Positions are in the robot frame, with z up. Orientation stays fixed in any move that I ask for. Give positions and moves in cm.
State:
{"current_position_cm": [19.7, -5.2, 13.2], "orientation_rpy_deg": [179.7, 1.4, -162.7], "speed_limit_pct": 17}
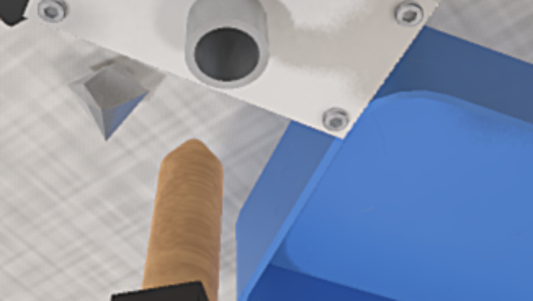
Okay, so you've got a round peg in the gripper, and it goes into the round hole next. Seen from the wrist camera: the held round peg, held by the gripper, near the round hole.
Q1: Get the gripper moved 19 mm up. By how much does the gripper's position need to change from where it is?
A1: [0.0, 0.0, 1.9]
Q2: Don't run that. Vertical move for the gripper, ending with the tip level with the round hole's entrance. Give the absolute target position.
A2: [19.7, -5.2, 10.4]
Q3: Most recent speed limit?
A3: 17%
